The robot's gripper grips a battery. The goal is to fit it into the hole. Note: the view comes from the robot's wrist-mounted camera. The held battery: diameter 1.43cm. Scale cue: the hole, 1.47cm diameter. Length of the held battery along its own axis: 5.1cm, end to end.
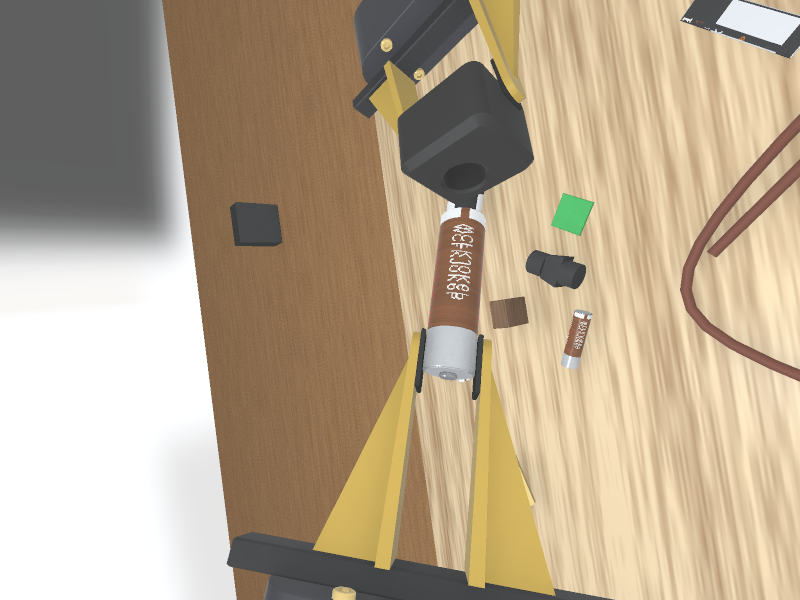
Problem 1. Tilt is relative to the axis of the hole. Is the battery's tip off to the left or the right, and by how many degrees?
The right, 11°

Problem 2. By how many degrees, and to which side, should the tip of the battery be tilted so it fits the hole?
11° to the left

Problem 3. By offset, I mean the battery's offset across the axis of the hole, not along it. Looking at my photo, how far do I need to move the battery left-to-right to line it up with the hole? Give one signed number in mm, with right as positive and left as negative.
+2.4 mm

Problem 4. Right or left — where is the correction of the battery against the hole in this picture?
Right

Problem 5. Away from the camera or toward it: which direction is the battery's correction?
Away from the camera.

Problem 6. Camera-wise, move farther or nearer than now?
Farther

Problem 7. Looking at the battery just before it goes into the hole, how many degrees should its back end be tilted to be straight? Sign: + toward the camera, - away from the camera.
-5°

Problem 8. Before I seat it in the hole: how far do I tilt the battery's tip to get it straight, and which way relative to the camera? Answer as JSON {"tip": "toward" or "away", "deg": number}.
{"tip": "toward", "deg": 5}
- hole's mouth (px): [464, 179]
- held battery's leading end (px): [463, 219]
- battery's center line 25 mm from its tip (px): [456, 290]
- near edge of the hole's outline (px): [463, 165]
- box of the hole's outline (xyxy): [443, 165, 486, 192]
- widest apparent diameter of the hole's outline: 44 px
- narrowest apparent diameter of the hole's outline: 26 px
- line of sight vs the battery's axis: 56°
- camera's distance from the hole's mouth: 14.3 cm
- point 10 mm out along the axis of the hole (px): [468, 204]
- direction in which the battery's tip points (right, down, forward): [0.14, -0.92, 0.38]
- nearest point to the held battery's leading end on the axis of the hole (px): [471, 222]
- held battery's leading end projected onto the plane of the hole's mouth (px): [457, 176]
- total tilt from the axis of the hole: 12°
